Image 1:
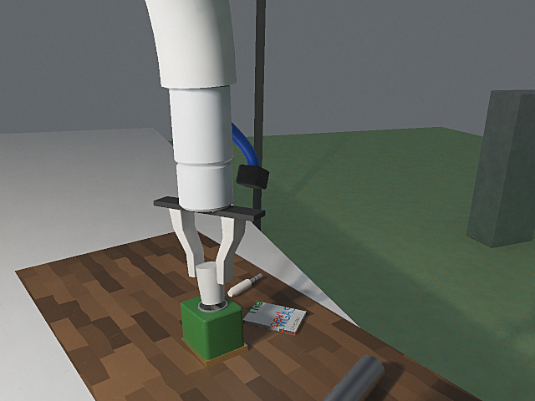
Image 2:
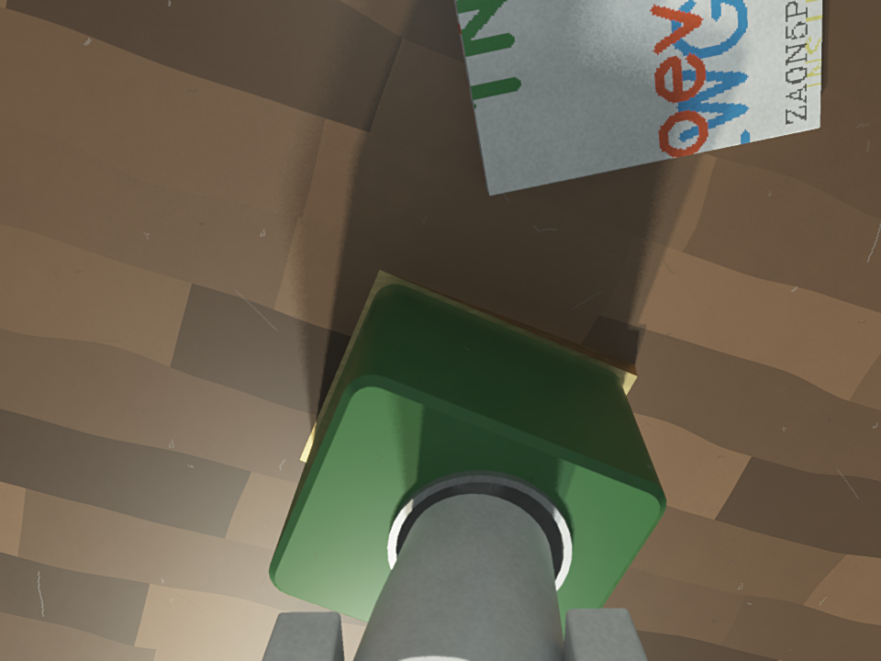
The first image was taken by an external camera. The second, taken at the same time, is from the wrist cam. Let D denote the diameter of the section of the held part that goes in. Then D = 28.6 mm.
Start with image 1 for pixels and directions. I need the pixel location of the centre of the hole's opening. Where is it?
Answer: (212, 304)
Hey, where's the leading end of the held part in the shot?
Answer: (213, 300)
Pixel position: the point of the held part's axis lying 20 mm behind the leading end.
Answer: (211, 283)
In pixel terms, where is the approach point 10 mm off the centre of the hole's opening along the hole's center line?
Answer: (212, 296)
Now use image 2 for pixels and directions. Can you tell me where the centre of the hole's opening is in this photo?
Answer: (479, 553)
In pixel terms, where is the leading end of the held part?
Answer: (477, 558)
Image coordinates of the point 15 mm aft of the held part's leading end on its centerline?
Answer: (469, 616)
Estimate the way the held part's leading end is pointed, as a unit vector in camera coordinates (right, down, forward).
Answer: [0.13, -0.33, 0.93]
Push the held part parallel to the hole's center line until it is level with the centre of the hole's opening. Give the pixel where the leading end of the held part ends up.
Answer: (477, 545)
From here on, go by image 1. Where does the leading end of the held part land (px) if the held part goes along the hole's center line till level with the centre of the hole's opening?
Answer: (213, 303)
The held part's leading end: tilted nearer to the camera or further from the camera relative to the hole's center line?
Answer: nearer
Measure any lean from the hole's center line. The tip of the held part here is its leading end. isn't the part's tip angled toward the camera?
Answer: yes
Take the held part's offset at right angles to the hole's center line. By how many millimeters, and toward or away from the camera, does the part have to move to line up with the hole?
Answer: 1.6 mm toward the camera.
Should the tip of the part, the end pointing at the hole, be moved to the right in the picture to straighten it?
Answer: No
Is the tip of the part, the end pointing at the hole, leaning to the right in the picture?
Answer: Yes
